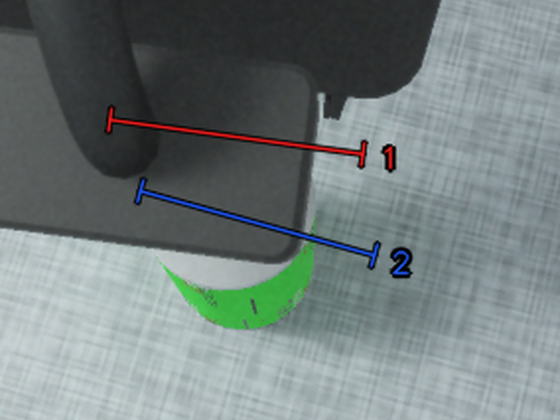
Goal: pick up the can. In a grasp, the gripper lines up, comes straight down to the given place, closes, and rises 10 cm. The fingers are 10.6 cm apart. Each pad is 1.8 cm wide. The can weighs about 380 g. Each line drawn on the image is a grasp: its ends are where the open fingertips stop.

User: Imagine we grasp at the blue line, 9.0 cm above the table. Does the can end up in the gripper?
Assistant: Yes.
